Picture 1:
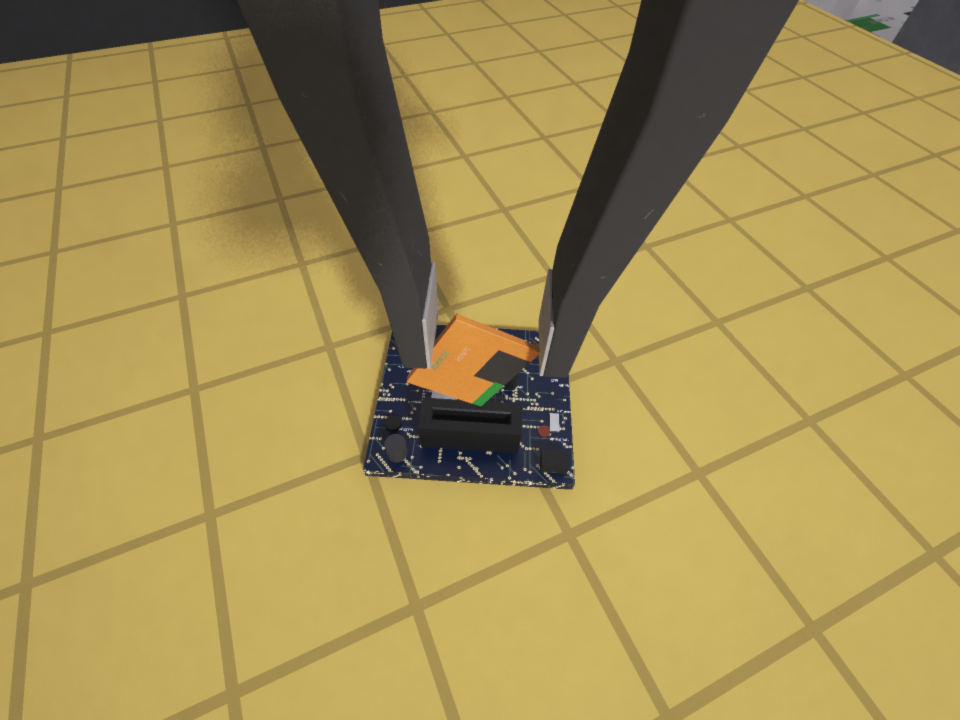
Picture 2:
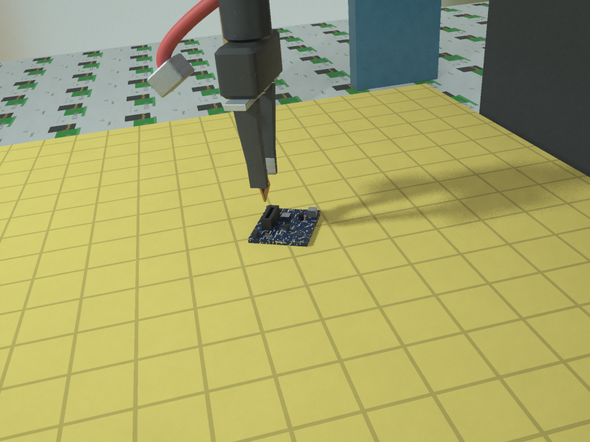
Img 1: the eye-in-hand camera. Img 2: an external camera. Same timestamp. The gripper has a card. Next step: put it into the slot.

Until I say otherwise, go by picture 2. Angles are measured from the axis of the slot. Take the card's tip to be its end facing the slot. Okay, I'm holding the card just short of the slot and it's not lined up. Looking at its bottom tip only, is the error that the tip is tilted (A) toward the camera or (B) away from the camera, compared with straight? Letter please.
B
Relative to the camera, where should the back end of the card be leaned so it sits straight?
Away from the camera
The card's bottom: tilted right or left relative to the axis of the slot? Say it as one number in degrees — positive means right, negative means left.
8
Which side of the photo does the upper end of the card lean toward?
The left.
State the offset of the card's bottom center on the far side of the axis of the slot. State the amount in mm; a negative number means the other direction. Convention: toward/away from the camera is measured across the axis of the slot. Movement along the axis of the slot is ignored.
8
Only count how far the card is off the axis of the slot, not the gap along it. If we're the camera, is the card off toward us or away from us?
away from us
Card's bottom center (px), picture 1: (444, 391)
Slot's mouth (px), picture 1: (471, 415)
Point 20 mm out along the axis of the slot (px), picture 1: (471, 382)
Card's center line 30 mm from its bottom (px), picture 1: (496, 337)
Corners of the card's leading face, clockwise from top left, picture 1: (407, 376), (480, 400), (480, 406), (406, 382)
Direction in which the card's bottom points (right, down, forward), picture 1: [-0.47, 0.50, 0.73]
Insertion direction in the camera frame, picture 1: [-0.02, 0.58, 0.81]
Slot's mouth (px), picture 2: (269, 212)
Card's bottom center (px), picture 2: (267, 193)
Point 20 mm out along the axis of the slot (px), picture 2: (268, 196)
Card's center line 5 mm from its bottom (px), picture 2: (266, 190)
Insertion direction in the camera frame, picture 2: [0.08, 0.87, 0.49]
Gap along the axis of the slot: 19 mm
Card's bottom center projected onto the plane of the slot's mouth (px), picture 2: (269, 208)
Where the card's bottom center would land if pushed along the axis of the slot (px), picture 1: (446, 423)
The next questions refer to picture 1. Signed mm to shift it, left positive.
-8 mm
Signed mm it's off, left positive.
8 mm
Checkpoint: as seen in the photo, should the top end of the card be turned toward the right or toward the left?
left
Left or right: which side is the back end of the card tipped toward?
Right
